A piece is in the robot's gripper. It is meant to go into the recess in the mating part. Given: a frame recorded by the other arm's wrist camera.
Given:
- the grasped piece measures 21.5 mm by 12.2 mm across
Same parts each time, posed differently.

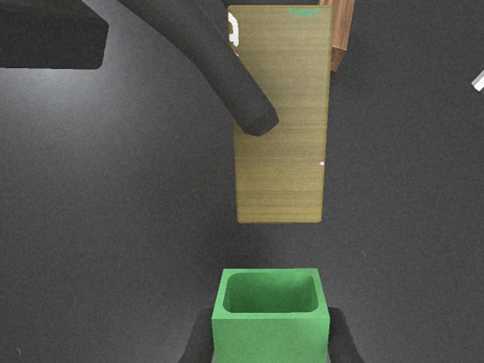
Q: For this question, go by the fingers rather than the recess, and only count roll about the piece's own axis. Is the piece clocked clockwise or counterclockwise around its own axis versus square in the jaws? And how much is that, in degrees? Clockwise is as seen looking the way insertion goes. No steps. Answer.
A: Counterclockwise, 27 degrees

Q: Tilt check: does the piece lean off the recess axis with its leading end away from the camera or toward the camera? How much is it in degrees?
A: 0 degrees

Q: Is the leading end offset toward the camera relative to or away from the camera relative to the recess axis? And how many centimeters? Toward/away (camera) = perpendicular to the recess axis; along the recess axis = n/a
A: Away, 0.1 cm

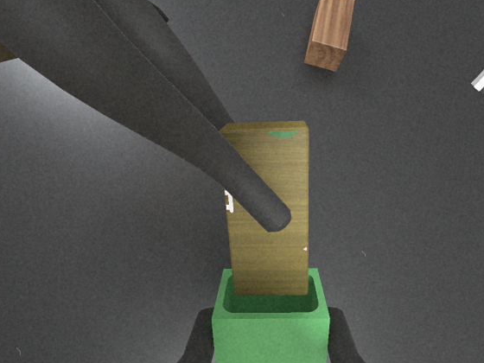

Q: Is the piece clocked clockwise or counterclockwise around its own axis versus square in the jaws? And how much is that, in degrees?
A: Clockwise, 5 degrees

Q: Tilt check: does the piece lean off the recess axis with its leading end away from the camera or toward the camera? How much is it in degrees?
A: 0 degrees

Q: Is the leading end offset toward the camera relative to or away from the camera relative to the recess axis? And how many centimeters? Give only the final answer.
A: Away, 0.3 cm

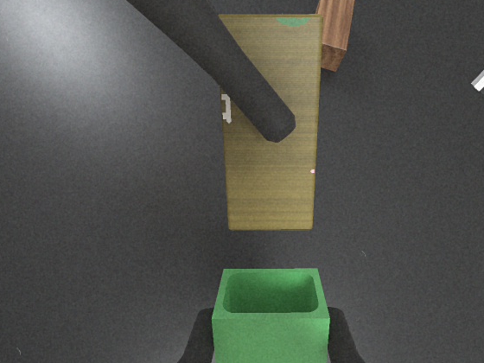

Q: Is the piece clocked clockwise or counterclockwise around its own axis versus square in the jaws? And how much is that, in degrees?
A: 0 degrees

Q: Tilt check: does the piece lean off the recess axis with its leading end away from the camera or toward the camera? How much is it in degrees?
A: 0 degrees

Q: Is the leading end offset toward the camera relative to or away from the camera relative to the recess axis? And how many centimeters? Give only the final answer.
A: 0.0 cm

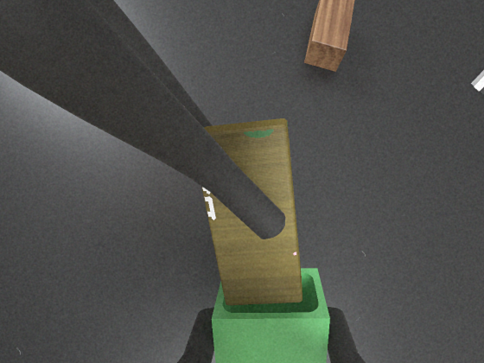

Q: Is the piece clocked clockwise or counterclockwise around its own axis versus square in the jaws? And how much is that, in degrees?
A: Clockwise, 17 degrees

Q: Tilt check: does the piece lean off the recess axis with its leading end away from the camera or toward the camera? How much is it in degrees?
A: 0 degrees

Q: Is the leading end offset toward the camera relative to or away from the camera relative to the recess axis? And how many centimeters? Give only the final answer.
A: Toward, 0.1 cm

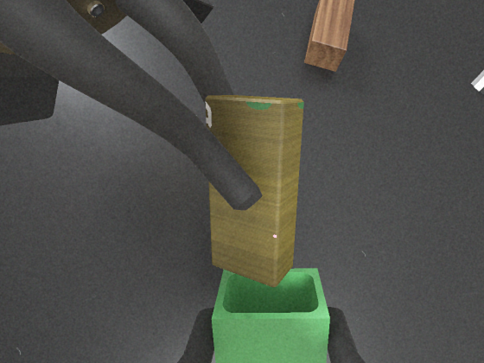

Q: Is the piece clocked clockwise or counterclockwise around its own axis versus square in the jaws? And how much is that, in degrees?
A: Clockwise, 12 degrees

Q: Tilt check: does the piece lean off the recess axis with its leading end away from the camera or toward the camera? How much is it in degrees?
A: Toward, 1 degree

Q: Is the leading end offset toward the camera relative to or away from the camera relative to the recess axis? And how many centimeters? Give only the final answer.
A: Away, 0.2 cm

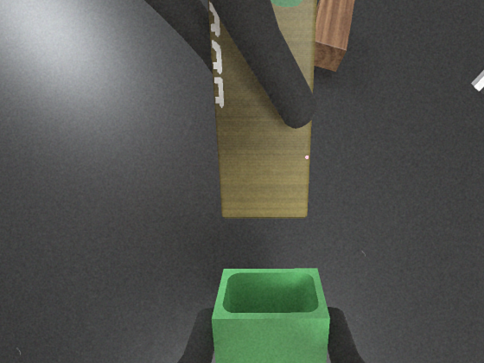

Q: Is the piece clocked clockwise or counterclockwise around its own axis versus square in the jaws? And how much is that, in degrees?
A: Clockwise, 28 degrees

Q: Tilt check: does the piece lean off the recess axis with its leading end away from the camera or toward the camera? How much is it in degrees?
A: 0 degrees

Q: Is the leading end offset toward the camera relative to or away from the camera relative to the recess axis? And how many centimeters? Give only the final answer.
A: 0.0 cm

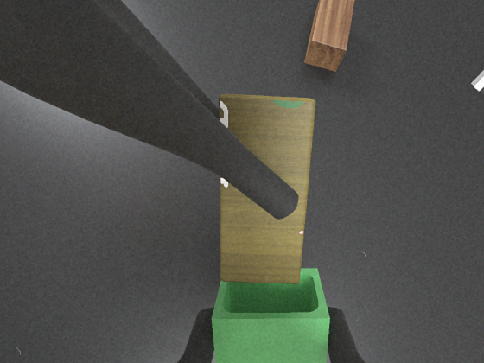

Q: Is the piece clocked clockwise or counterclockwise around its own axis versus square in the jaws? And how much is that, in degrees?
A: Clockwise, 16 degrees

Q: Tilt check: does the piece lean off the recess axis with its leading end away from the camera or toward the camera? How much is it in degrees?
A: Toward, 2 degrees

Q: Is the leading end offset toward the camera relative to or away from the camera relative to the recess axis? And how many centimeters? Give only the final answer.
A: Toward, 0.1 cm

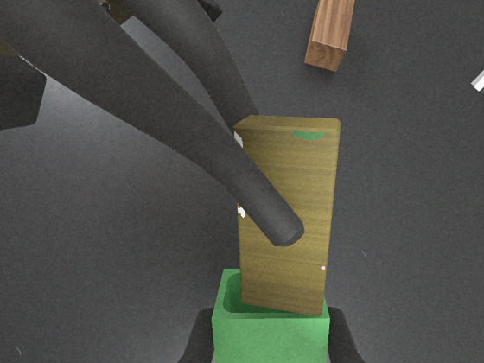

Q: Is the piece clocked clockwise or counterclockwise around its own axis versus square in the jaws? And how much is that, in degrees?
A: 0 degrees

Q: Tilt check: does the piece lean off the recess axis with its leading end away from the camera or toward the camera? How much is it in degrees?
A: Away, 3 degrees

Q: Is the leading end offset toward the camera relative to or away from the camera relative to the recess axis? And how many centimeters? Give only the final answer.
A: Toward, 0.5 cm
